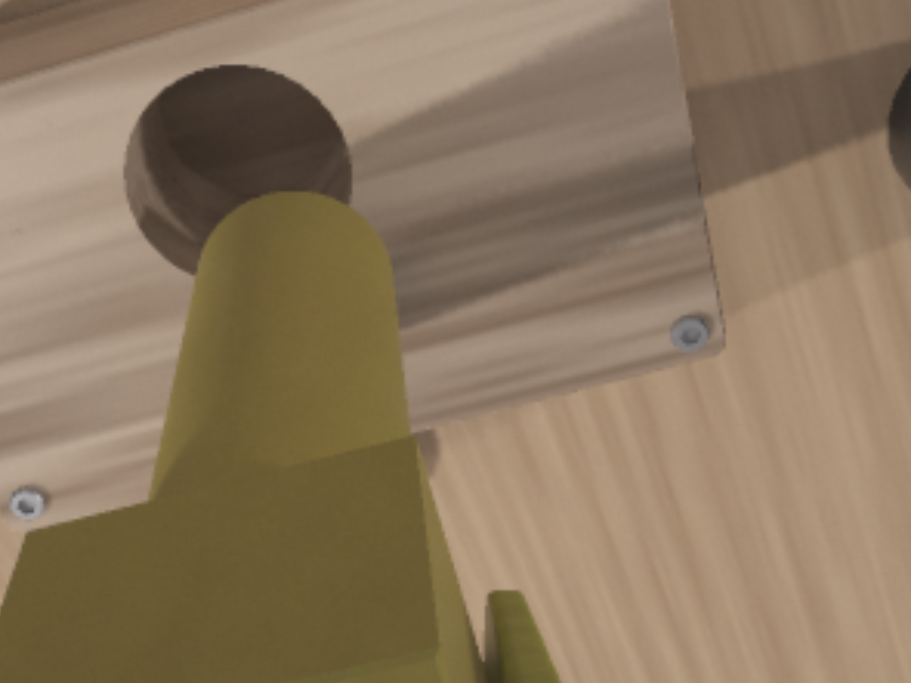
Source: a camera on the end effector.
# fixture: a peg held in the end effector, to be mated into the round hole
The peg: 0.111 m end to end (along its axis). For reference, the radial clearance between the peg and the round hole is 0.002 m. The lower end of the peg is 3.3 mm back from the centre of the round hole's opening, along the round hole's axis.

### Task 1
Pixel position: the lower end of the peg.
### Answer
(295, 284)

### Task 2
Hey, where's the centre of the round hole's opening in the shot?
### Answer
(238, 179)

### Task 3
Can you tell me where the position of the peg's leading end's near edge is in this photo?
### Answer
(307, 191)

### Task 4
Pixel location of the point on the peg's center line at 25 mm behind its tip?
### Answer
(291, 361)

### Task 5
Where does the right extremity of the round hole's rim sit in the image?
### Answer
(351, 194)

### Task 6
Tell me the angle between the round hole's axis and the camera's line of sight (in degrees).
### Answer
18

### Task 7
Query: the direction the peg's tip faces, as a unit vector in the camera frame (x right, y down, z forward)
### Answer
[0.00, -0.48, 0.88]

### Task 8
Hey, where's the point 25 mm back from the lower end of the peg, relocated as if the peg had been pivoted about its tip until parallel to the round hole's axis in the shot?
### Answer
(290, 356)

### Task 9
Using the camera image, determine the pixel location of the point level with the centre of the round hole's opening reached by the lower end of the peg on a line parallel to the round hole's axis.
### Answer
(295, 276)

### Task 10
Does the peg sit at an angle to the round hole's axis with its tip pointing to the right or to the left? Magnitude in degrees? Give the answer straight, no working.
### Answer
0 deg

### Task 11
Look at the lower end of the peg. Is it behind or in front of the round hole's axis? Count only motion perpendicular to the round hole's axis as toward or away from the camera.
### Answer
Behind

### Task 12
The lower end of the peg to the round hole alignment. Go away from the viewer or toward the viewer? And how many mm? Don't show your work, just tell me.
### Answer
13.4 mm toward

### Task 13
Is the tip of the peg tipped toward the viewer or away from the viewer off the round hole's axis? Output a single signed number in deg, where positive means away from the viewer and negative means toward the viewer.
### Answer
-2
